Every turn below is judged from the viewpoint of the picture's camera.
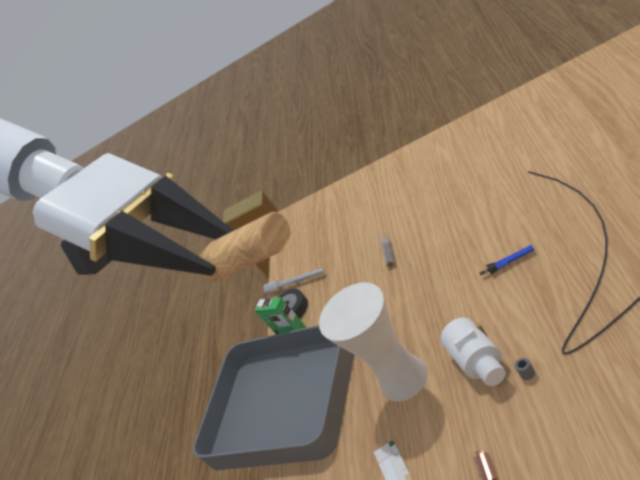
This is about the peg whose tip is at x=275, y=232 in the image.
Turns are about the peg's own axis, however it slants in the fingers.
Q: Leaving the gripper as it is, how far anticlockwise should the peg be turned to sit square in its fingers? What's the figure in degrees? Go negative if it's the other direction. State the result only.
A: -4
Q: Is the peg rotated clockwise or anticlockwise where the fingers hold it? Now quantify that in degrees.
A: 4° anticlockwise
